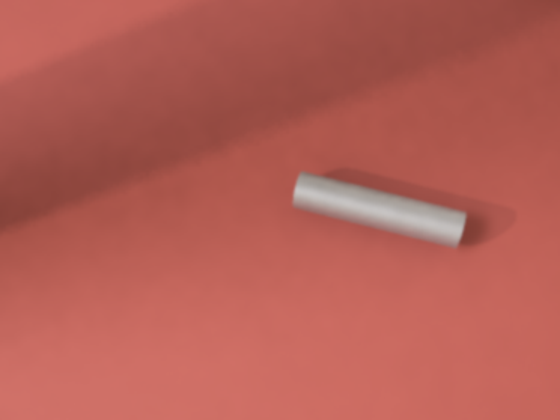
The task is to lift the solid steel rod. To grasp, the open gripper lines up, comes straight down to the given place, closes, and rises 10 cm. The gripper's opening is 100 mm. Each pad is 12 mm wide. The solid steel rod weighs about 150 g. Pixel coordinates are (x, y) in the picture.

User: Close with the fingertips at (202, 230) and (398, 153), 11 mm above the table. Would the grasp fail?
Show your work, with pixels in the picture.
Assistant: Way in: clear.
The fingers overlap it by 6 mm from their tips.
They meet a corner or a slope.
That's too steep for friction to hold.
Answer: Yes.
